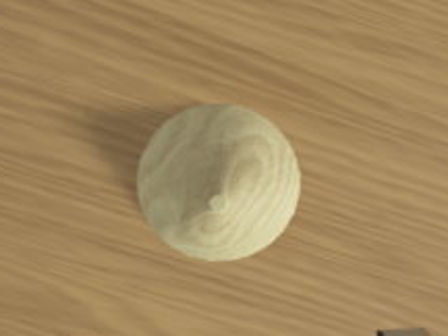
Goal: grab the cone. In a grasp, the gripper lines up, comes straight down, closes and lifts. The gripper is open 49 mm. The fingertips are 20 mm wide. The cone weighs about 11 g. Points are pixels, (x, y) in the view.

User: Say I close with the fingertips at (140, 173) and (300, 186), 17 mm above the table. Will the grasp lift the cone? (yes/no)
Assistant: no
